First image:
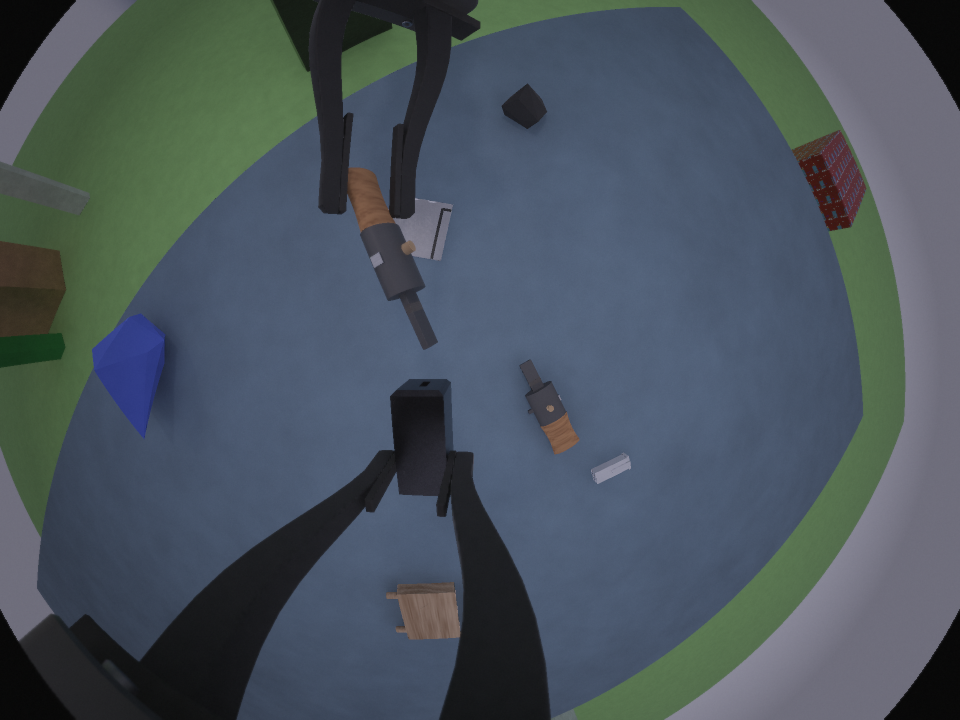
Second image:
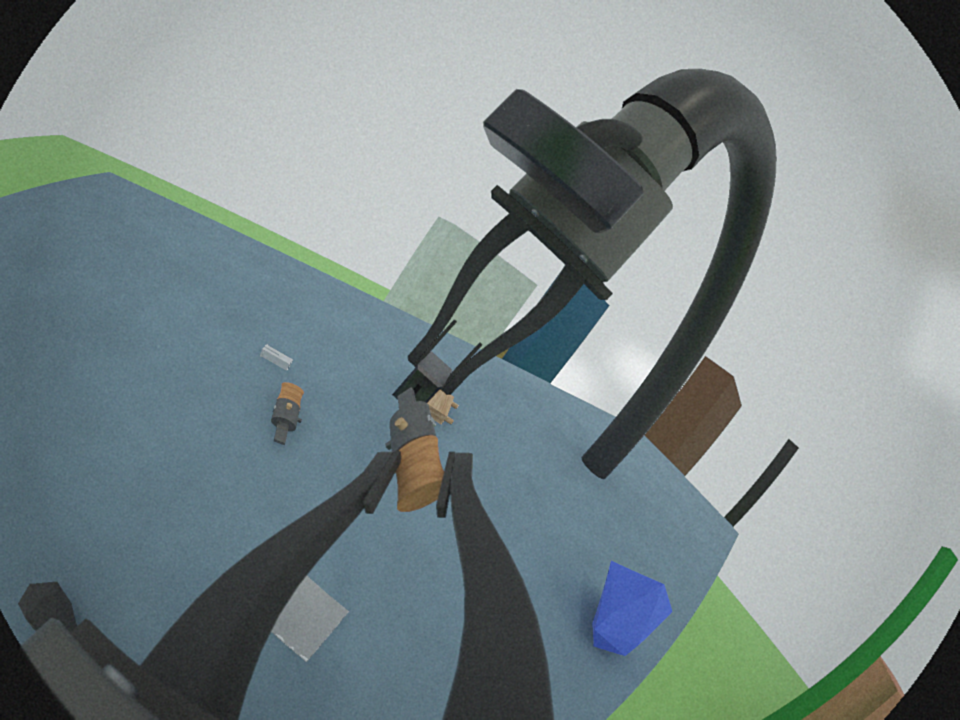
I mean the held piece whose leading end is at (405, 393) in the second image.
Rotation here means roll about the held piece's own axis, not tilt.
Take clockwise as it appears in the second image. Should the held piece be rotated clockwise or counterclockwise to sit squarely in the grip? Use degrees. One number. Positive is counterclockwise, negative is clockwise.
-29.0
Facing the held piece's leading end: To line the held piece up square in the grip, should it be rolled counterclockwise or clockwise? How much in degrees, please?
Counterclockwise, 29.0°
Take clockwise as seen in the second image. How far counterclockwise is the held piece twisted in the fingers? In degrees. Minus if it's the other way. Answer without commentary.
29.0
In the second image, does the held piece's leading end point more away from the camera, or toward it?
Away
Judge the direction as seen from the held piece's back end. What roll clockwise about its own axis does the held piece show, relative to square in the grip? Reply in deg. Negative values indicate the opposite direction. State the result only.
-29.0
